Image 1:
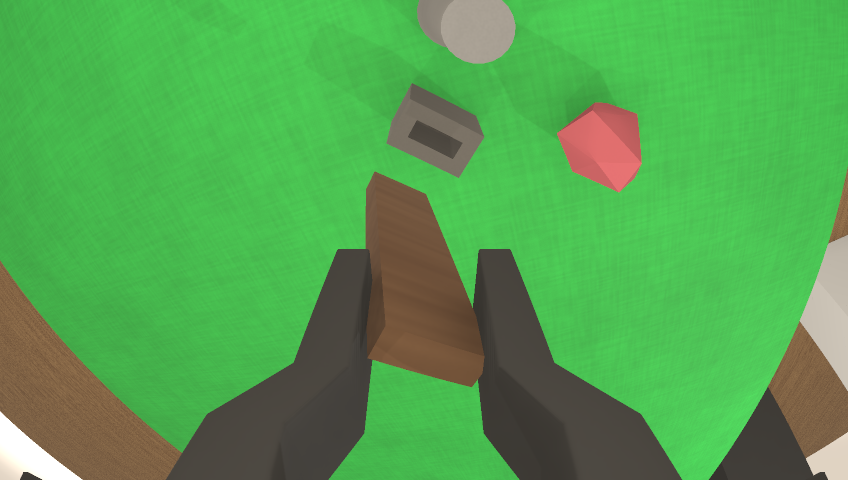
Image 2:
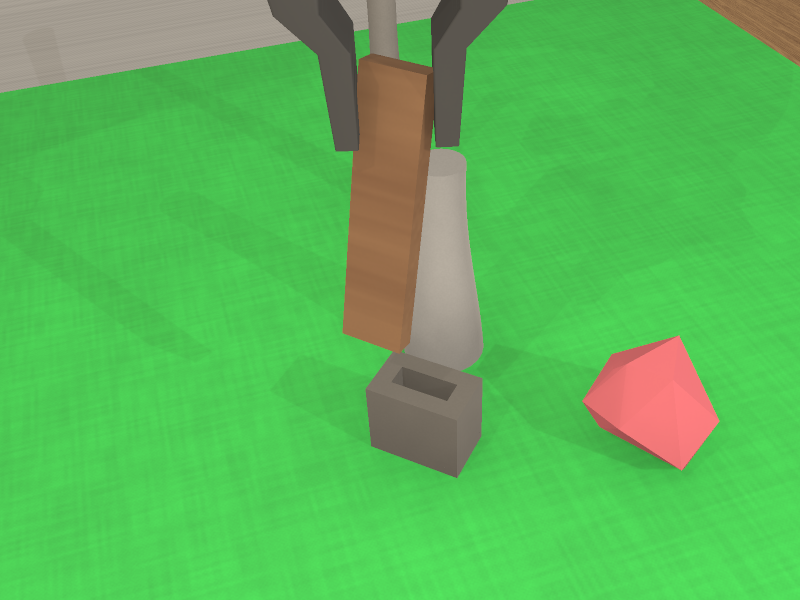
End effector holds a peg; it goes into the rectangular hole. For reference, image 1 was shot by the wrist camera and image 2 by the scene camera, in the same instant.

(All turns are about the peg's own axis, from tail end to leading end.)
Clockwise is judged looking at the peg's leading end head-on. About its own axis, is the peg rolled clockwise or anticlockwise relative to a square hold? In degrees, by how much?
Anticlockwise, 27°

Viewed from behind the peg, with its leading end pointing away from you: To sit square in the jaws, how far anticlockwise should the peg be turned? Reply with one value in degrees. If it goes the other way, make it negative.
27

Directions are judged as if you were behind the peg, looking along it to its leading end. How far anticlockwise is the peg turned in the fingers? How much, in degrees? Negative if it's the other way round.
-27
